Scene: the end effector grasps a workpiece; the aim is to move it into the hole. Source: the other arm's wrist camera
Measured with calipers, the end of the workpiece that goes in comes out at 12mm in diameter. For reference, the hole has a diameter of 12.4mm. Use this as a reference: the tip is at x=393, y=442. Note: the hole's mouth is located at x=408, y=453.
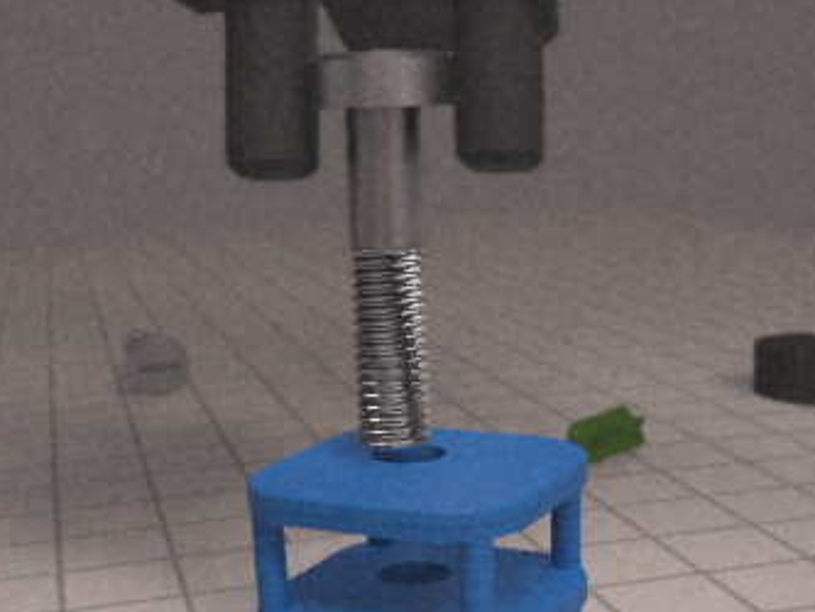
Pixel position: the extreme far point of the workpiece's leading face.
x=393, y=434

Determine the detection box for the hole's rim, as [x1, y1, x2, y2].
[371, 444, 446, 463]

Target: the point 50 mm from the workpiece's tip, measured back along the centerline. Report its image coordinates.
x=383, y=130

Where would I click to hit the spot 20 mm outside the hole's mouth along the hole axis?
x=403, y=332

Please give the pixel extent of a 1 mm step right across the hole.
6.1

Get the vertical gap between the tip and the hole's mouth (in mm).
2.5 mm

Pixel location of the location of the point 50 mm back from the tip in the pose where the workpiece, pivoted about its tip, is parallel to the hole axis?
x=380, y=130

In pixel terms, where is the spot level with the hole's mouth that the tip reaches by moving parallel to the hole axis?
x=394, y=458

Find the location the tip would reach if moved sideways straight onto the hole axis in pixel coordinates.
x=408, y=438

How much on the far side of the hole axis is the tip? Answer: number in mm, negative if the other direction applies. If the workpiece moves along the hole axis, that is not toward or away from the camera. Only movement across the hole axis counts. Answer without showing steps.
-2.3

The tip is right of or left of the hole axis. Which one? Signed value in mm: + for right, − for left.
-2.4

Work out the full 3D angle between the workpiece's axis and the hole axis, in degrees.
1°
